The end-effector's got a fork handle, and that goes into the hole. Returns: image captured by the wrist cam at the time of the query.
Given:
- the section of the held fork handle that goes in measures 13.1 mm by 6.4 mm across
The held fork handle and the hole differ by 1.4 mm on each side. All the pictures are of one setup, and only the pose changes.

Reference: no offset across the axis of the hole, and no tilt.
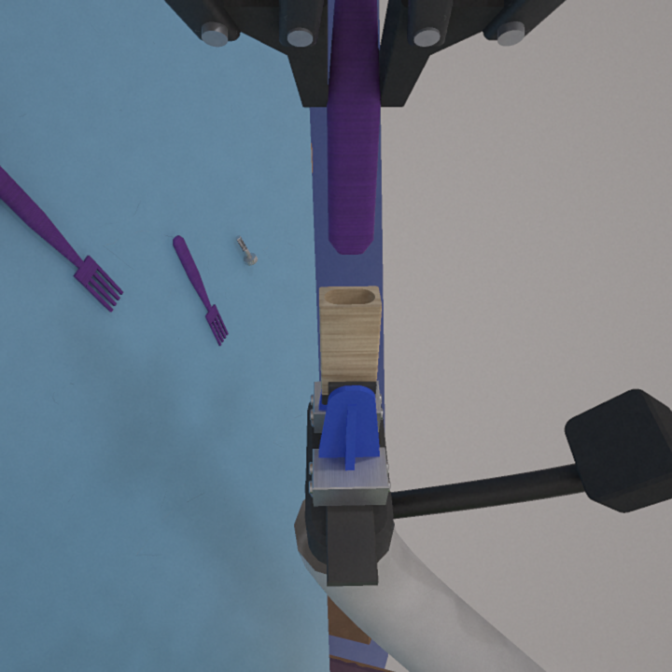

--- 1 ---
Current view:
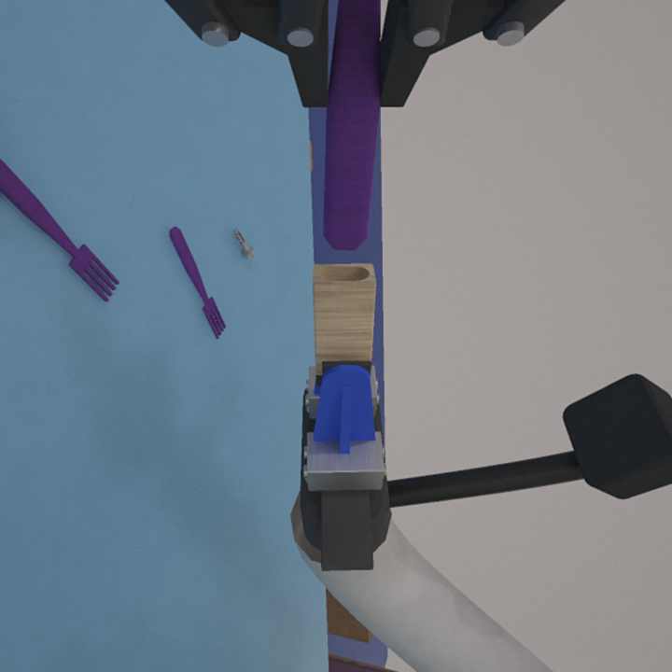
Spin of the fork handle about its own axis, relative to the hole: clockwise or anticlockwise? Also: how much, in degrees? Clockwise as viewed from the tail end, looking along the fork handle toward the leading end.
0.0°
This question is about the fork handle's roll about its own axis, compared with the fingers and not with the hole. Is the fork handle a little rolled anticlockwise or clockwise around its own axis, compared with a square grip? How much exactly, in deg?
Clockwise, 0.1°
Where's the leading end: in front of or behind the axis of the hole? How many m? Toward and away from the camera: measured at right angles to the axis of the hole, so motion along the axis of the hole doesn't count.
Behind, 0.001 m
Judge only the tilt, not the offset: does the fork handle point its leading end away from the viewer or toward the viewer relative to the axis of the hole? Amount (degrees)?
Away, 4.5°
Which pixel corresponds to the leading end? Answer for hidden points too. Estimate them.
(344, 246)

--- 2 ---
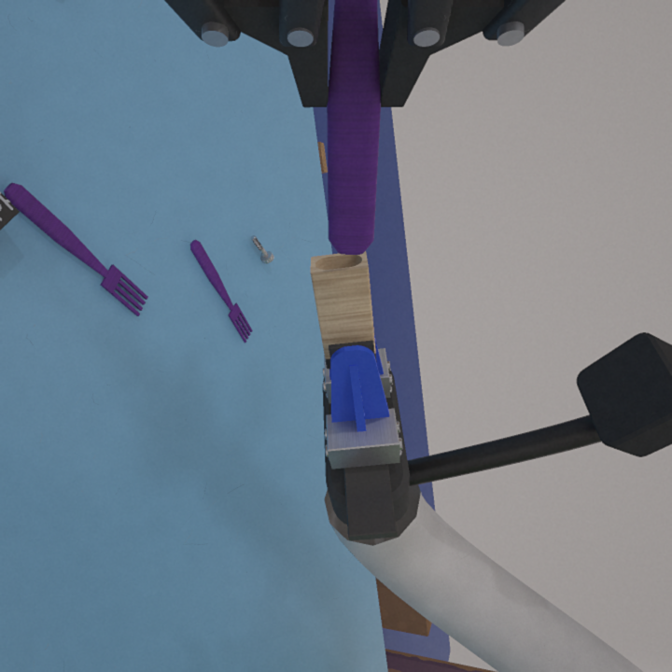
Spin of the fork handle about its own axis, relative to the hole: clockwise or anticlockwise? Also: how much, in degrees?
Clockwise, 3.3°
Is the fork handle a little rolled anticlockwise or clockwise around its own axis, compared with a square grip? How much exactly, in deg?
Clockwise, 3.3°
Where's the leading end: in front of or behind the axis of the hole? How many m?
In front, 0.016 m
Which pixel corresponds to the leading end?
(350, 251)

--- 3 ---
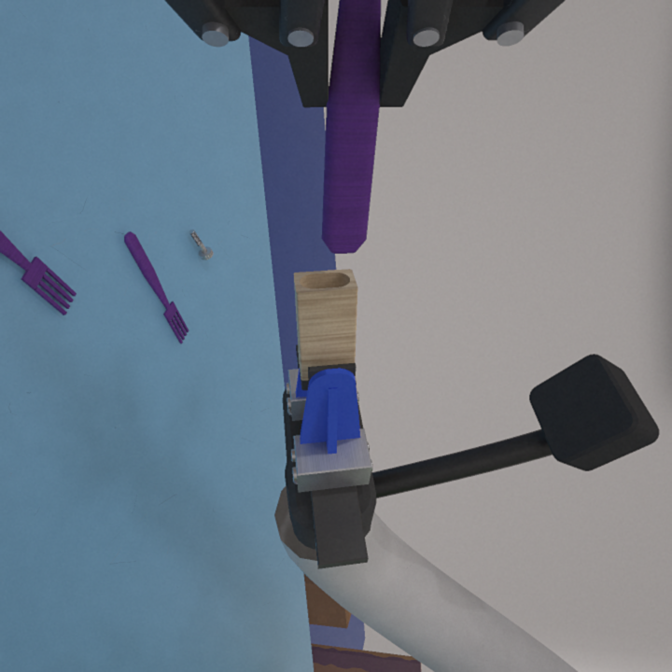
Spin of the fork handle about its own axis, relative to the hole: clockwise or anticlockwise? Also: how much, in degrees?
Anticlockwise, 1.4°
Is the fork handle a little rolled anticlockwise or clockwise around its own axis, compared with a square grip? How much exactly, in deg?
Anticlockwise, 7.9°
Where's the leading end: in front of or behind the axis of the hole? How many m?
In front, 0.003 m
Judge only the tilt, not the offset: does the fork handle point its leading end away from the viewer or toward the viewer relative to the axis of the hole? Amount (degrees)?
Toward, 0.2°
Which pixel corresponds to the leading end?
(343, 250)

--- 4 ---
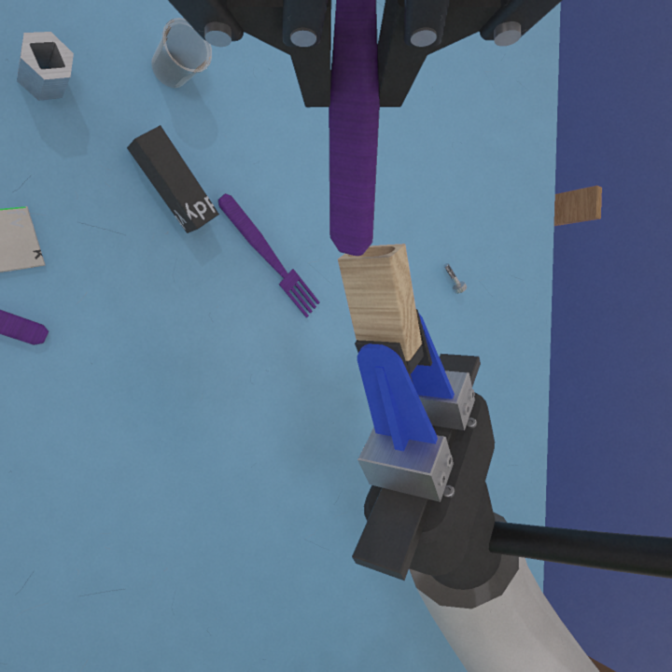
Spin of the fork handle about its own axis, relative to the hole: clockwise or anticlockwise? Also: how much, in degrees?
Anticlockwise, 0.8°
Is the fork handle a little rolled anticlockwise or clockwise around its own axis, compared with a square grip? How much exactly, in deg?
Clockwise, 29.4°
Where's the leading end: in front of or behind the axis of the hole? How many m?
In front, 0.011 m
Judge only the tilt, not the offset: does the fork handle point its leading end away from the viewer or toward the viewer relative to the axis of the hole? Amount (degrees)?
Away, 10.9°
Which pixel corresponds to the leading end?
(350, 251)
